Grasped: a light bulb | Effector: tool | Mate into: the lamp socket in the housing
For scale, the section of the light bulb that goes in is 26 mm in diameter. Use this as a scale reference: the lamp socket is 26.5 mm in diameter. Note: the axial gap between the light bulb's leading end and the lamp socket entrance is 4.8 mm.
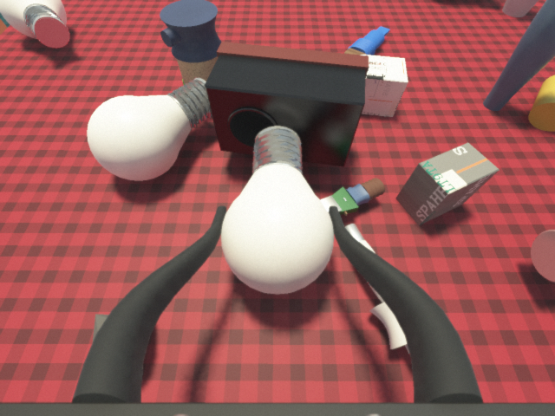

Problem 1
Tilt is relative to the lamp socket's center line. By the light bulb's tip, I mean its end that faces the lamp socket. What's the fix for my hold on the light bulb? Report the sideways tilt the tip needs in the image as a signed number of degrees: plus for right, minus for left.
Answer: 10°
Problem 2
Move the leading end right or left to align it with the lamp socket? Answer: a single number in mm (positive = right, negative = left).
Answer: -14.8
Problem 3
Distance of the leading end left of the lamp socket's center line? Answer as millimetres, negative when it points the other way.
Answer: -14.8
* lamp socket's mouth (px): (252, 130)
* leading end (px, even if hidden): (277, 142)
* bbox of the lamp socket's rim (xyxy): [229, 110, 276, 147]
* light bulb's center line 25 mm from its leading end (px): (277, 179)
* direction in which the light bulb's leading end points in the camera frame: [0.00, -0.87, 0.50]
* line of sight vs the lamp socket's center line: 45°
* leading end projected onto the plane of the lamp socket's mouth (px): (278, 136)
